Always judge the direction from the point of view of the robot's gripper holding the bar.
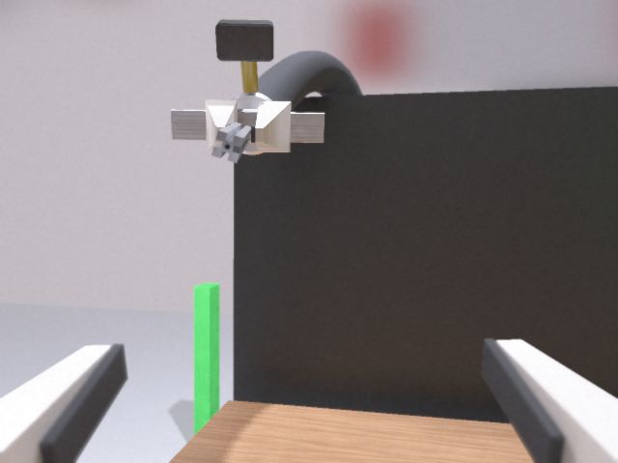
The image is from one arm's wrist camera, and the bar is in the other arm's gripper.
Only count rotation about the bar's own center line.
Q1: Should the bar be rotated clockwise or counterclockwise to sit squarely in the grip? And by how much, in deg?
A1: clockwise, 16°
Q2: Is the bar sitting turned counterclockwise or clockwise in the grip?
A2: counterclockwise
